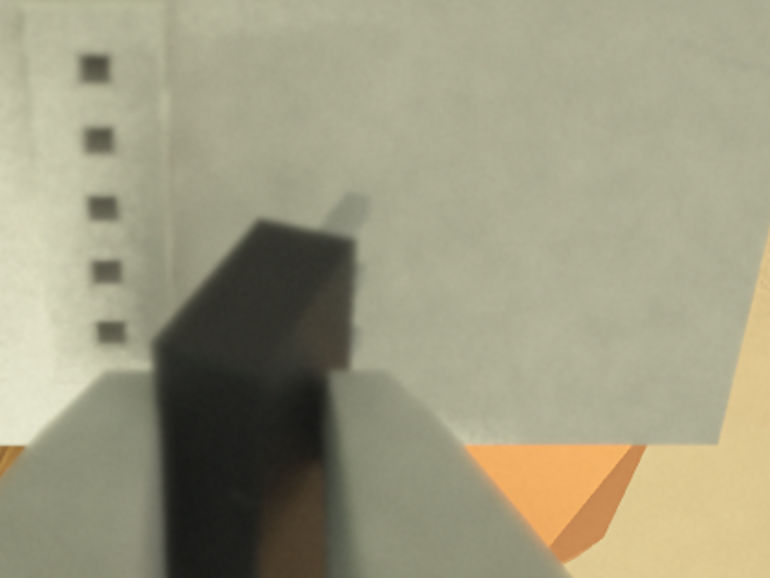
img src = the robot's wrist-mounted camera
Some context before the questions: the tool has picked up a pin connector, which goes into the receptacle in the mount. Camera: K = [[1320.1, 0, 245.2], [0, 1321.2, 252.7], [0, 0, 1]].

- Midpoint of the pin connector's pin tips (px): (351, 334)
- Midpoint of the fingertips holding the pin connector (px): (245, 408)
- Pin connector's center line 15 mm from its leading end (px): (264, 467)
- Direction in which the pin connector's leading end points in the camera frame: [0.40, -0.48, 0.78]
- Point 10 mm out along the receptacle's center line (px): (87, 292)
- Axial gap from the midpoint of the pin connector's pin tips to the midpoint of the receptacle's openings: 3.6 mm
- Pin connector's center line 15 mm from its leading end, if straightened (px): (368, 481)
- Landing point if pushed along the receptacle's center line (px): (347, 305)
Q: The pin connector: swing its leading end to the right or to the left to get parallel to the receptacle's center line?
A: Left
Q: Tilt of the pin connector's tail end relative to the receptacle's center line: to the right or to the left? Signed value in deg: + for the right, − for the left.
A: -24
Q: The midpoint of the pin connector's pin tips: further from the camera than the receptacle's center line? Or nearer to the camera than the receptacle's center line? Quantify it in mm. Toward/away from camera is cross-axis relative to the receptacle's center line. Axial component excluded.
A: 7.1 mm further
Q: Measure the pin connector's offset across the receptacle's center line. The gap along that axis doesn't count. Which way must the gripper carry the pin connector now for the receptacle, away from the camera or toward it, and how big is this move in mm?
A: Toward the camera, 7.1 mm.
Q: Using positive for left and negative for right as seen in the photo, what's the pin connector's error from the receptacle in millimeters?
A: -17.0 mm
